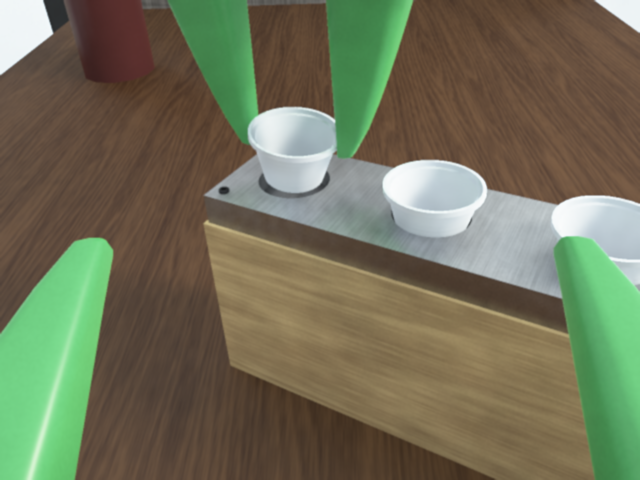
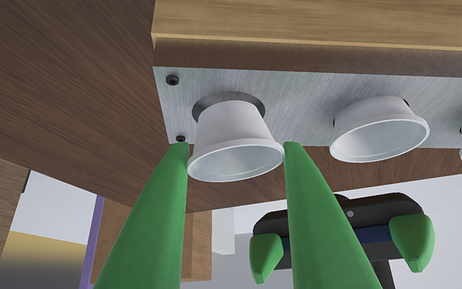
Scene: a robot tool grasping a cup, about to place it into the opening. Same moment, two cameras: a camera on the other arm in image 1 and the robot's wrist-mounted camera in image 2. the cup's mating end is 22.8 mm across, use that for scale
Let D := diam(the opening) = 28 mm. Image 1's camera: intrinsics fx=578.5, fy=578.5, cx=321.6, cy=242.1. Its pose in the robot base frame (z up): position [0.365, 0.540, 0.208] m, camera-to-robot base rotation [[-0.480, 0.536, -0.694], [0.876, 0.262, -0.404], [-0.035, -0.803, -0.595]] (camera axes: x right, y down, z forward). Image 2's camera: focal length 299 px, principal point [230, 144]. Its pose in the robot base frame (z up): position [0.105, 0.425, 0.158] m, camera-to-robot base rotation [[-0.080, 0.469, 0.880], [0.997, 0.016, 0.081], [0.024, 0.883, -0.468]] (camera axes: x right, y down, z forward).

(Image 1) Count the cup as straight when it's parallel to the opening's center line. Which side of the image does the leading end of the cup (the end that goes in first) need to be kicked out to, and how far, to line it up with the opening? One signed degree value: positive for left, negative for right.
-4.8°
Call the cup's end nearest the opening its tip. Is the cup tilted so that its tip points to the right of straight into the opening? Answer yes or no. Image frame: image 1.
no
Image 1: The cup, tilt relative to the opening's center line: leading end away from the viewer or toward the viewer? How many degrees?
6.5° away
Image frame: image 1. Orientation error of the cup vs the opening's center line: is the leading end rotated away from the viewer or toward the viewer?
Away
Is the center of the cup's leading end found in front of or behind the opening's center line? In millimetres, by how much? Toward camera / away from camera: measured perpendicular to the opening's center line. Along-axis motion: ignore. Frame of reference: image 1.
0.3 mm behind
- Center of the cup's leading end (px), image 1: [293, 174]
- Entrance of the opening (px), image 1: [294, 179]
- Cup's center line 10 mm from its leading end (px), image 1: [294, 153]
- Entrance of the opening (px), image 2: [228, 113]
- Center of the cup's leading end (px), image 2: [228, 117]
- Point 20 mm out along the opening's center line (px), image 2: [229, 161]
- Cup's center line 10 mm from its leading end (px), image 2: [232, 141]
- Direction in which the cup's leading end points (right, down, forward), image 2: [-0.15, -0.90, 0.41]
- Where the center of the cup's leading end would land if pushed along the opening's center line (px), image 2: [228, 113]
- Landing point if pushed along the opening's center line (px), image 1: [294, 178]
